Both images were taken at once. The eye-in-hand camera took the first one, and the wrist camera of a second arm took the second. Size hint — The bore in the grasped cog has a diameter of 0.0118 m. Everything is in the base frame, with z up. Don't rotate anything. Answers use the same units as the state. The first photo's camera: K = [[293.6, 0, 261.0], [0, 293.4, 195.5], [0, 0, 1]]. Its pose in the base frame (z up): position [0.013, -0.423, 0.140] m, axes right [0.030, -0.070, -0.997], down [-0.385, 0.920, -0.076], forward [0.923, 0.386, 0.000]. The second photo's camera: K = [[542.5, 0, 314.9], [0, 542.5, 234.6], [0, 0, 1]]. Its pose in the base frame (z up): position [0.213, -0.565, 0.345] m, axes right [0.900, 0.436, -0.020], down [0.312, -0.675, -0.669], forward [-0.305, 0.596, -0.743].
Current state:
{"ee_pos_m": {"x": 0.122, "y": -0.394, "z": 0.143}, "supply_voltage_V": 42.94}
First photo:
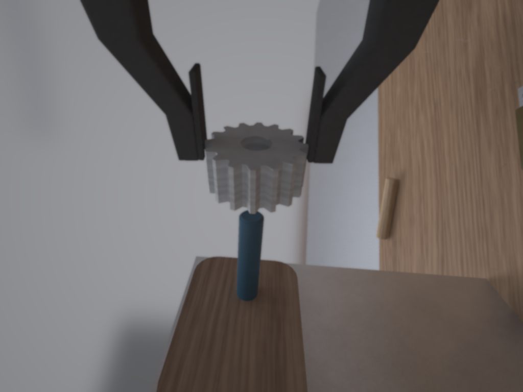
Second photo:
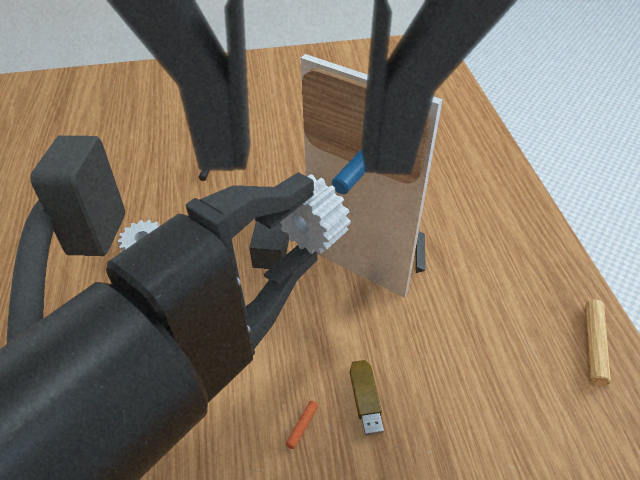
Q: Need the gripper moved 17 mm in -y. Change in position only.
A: {"x": 0.000, "y": -0.017, "z": 0.000}
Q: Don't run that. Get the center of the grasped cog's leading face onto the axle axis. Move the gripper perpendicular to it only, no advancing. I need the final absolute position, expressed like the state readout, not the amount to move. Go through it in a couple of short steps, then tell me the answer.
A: Now at {"x": 0.122, "y": -0.394, "z": 0.143}
Move by {"x": 0.000, "y": 0.000, "z": 0.001}
x: 0.122 + 0.000 = 0.122
y: -0.394 + 0.000 = -0.394
z: 0.143 + 0.001 = 0.144
Answer: {"x": 0.122, "y": -0.394, "z": 0.144}
